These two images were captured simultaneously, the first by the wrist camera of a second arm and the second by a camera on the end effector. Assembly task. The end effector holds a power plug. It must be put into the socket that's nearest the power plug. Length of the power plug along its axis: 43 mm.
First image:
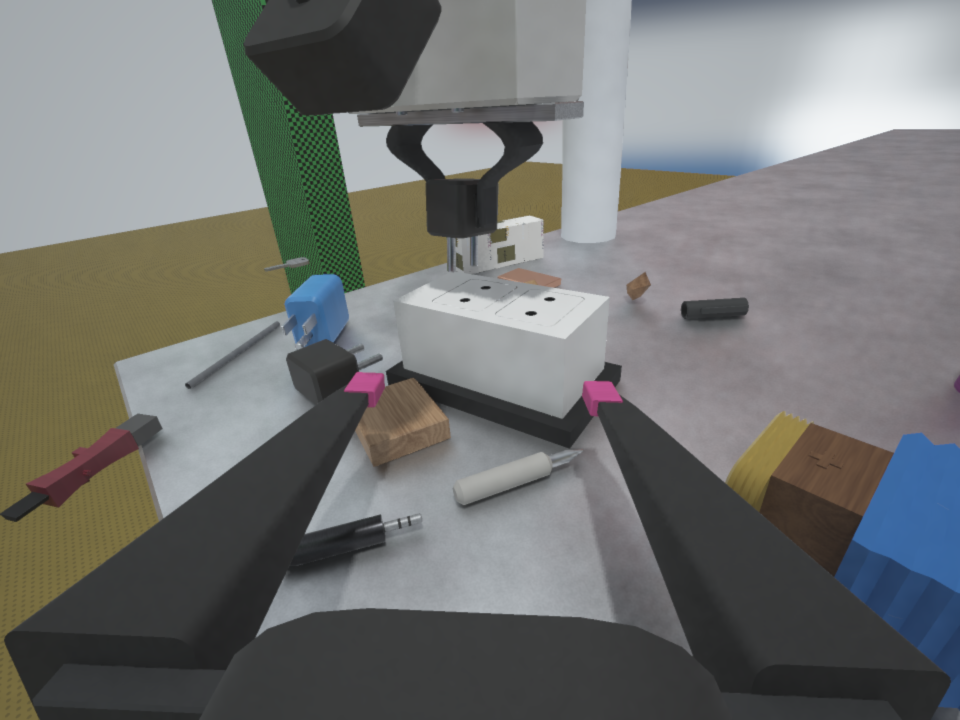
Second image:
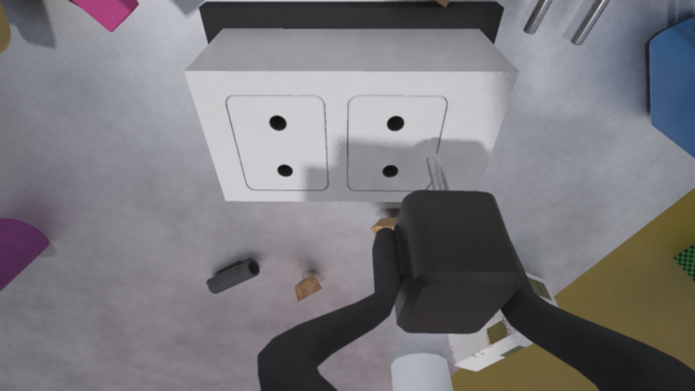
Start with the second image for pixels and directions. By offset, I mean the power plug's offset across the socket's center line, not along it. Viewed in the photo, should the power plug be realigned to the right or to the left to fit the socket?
Left

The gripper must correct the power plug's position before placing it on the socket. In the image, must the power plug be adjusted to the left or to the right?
To the left

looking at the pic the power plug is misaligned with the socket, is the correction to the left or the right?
to the left

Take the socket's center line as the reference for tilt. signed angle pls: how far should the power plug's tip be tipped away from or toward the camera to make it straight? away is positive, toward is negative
+7°

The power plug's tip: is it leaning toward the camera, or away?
toward

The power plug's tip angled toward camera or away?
toward

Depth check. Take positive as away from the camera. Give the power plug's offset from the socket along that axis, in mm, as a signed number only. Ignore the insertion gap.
+7.4

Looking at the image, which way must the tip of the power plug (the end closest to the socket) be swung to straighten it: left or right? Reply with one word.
left

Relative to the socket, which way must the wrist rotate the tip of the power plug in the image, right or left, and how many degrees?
Left, 2 degrees

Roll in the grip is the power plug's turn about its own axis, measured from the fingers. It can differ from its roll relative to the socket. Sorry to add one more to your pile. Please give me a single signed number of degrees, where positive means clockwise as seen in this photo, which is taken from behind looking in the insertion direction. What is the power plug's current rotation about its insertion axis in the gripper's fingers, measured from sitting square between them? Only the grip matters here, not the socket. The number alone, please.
-4

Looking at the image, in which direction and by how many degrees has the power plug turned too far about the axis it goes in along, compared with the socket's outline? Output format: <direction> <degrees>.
clockwise 2

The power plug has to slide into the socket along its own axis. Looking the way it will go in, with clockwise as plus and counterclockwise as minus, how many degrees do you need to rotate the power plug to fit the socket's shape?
-2°

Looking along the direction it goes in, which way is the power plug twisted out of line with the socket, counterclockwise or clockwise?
It's twisted 2° clockwise out of line.
